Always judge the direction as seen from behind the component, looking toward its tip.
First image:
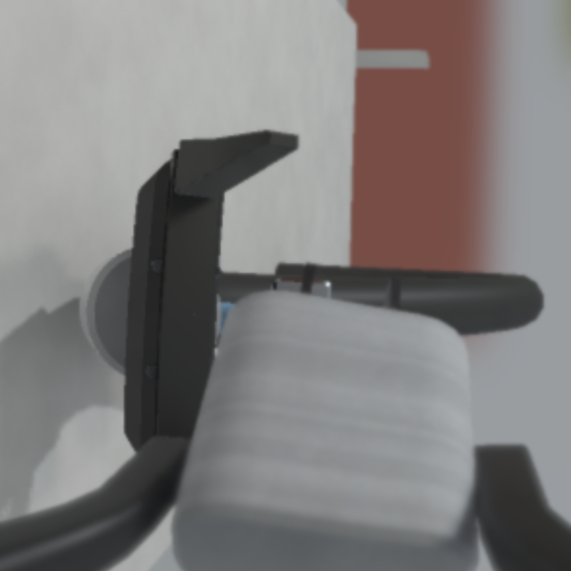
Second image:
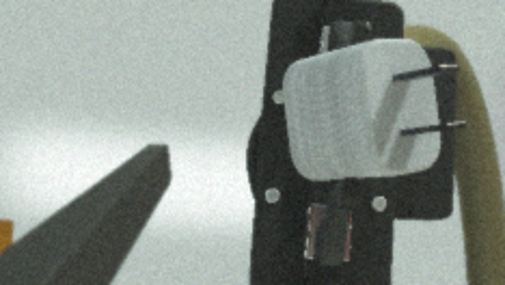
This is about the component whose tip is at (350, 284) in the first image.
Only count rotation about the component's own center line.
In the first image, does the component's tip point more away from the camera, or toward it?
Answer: Away
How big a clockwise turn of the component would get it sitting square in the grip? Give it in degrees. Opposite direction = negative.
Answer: -14
